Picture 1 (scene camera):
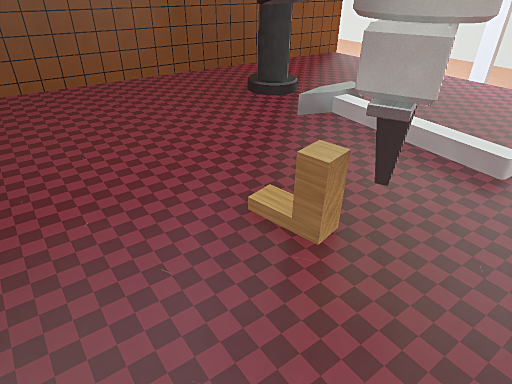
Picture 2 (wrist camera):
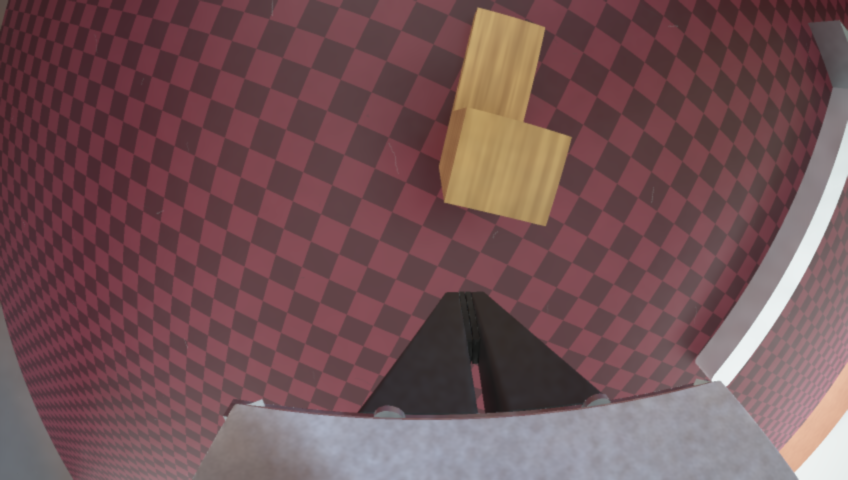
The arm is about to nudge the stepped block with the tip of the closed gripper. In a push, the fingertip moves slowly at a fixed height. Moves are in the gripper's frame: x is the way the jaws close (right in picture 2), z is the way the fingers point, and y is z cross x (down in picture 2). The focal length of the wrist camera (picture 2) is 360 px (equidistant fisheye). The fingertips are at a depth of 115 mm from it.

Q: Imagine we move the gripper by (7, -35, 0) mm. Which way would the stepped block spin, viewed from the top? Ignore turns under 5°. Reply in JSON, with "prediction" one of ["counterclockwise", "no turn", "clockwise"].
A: {"prediction": "no turn"}
